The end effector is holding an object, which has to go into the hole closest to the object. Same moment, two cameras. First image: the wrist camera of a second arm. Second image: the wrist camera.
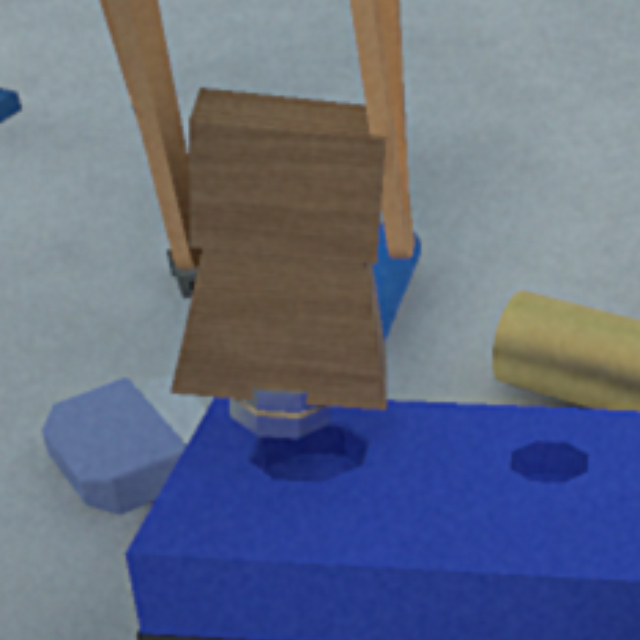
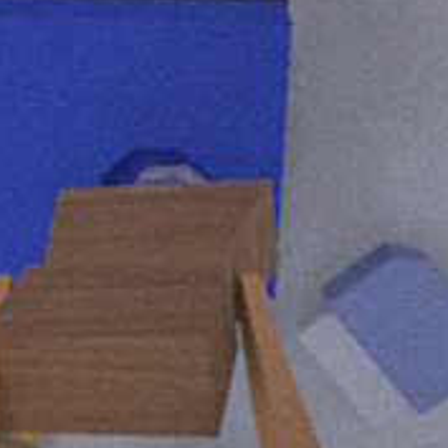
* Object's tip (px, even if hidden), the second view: (174, 211)
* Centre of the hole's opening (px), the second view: (155, 199)
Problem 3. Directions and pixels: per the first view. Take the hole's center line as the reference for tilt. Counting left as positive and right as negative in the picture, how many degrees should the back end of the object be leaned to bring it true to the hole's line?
7°
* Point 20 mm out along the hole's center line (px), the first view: (302, 367)
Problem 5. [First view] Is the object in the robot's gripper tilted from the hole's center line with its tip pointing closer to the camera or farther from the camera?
Farther
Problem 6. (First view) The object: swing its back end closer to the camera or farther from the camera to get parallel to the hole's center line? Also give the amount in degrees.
Farther, 5 degrees
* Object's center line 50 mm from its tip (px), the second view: (117, 335)
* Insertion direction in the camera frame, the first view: [0.00, 0.84, 0.54]
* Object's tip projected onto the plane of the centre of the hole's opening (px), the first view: (286, 455)
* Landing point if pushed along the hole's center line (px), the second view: (176, 188)
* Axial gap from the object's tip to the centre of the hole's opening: 11.1 mm
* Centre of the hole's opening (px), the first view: (310, 450)
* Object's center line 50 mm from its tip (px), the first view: (289, 187)
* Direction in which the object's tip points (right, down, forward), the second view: [0.24, -0.26, 0.93]
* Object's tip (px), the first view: (281, 410)
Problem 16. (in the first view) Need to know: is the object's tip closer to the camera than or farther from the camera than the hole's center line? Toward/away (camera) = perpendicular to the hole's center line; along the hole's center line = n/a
Closer
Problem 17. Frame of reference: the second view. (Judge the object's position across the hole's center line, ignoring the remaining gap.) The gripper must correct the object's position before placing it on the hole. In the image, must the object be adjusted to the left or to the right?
To the left
